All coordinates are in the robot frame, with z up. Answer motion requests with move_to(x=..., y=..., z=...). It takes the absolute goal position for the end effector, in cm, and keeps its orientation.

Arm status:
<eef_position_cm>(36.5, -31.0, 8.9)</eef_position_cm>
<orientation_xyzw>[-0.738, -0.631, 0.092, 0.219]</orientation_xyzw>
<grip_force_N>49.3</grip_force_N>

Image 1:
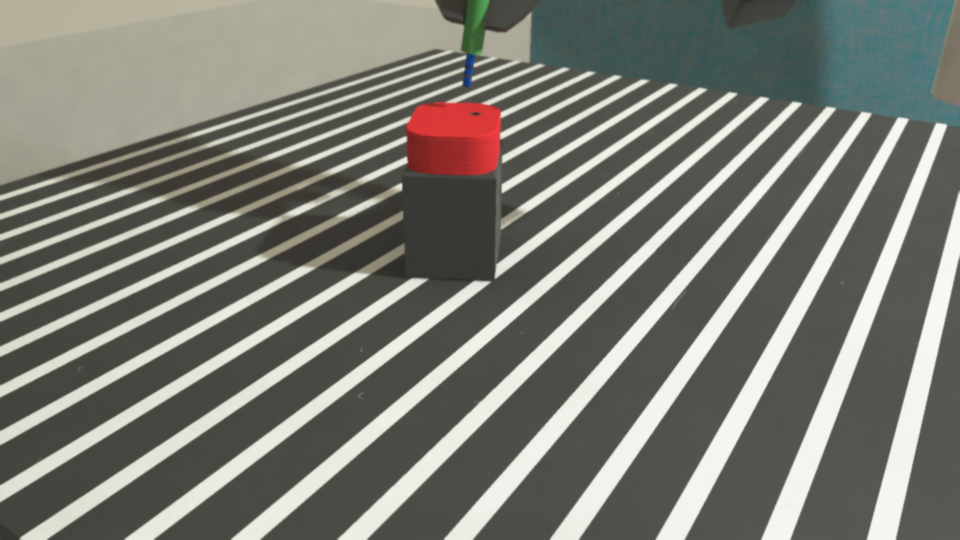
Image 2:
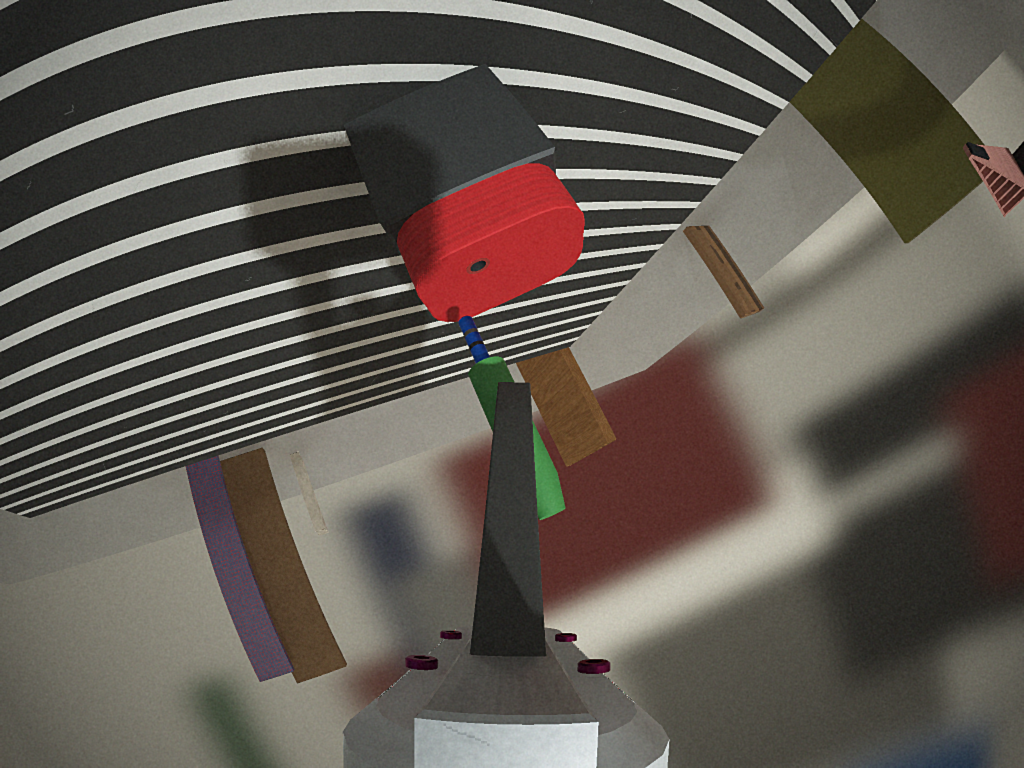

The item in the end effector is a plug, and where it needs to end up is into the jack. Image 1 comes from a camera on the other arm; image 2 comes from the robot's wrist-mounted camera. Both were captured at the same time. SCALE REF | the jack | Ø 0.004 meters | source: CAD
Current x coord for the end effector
36.5 cm

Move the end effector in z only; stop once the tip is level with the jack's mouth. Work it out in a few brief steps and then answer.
Now at (36.5, -31.0, 8.9)
Move by (0.0, 0.0, -0.9)
x: 36.5 + 0.0 = 36.5
y: -31.0 + 0.0 = -31.0
z: 8.9 - 0.9 = 8.0
So: move_to(x=36.5, y=-31.0, z=8.0)

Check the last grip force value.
49.3 N

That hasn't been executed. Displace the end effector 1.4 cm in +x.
move_to(x=37.9, y=-31.0, z=8.9)
